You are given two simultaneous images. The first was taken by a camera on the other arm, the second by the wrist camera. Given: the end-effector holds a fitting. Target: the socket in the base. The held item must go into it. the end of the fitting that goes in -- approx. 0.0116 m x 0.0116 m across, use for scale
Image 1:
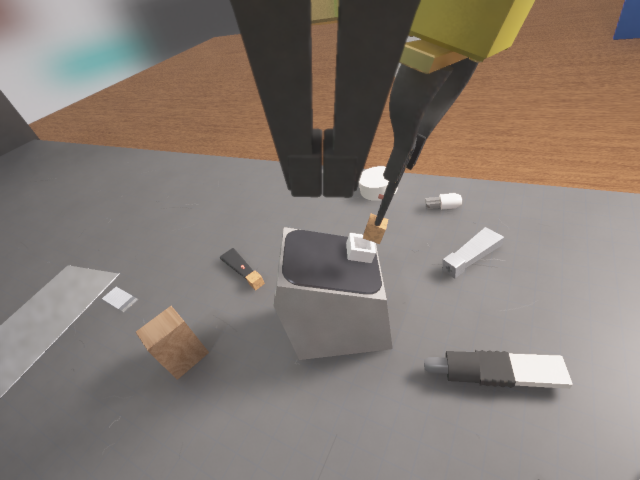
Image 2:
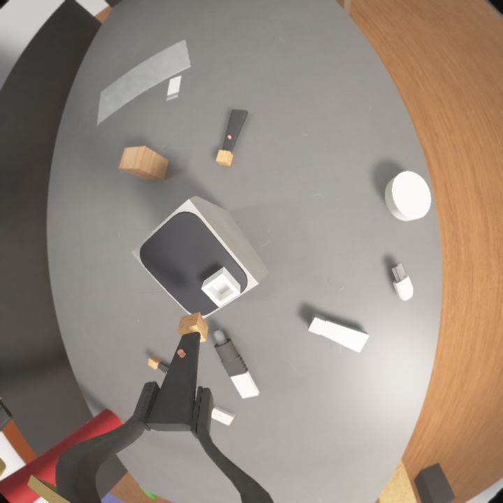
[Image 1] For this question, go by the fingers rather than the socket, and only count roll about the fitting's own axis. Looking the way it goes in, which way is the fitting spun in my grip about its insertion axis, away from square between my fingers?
Counterclockwise
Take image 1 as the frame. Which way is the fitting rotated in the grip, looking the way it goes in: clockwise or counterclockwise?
counterclockwise
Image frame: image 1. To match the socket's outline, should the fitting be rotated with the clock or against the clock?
against
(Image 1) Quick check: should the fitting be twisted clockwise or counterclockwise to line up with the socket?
counterclockwise
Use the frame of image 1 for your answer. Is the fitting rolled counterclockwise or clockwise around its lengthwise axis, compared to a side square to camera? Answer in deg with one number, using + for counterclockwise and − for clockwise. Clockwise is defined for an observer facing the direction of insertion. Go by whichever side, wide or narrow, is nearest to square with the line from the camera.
+3
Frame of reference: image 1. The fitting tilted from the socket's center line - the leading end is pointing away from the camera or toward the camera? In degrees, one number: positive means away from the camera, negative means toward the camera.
-1
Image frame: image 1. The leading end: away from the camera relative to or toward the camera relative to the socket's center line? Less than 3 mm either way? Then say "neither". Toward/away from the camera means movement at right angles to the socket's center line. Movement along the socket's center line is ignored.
toward
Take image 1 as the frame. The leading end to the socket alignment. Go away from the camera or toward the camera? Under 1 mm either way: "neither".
away
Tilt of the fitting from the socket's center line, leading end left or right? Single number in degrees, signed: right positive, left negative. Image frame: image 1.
+1
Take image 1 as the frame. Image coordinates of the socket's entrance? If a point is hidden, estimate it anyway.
(362, 242)
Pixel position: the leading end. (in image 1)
(372, 236)
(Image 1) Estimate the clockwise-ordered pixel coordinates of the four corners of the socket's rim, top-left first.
(353, 235), (369, 238), (371, 249), (355, 247)
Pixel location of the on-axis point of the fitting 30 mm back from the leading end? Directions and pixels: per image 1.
(387, 197)
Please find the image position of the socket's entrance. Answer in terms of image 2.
(220, 291)
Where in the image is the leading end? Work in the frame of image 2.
(195, 321)
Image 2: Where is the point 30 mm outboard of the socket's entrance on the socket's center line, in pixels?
(215, 321)
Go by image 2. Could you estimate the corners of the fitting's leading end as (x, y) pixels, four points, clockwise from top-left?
(182, 316), (199, 311), (207, 326), (191, 330)
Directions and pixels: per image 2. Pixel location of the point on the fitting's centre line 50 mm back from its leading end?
(176, 394)
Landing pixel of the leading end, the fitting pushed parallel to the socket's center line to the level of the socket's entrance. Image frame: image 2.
(200, 302)
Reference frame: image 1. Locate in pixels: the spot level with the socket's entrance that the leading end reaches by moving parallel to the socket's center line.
(363, 258)
